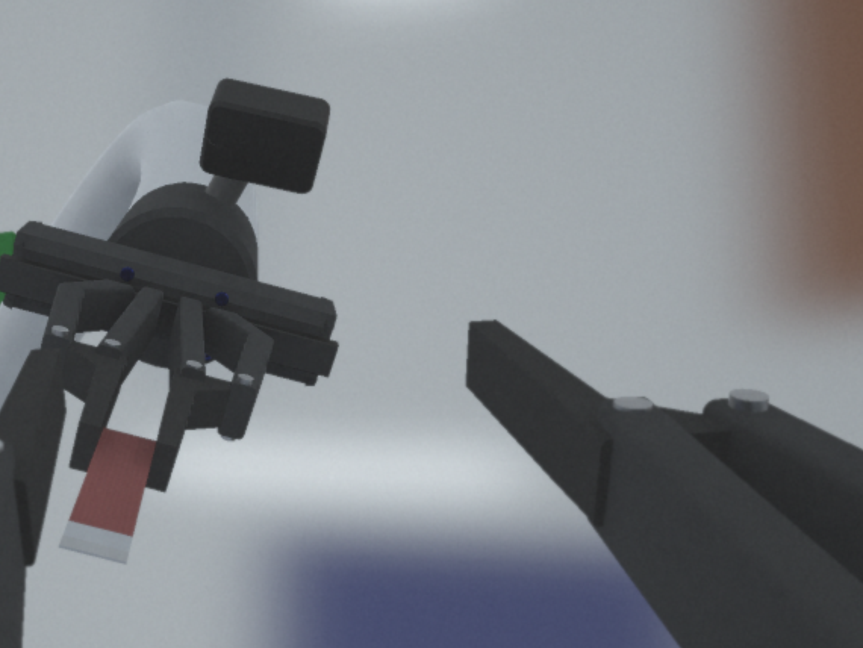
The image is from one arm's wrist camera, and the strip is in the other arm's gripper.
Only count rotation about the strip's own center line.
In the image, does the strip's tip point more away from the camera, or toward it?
Toward
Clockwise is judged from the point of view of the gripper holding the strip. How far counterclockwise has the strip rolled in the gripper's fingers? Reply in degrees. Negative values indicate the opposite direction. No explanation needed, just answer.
0
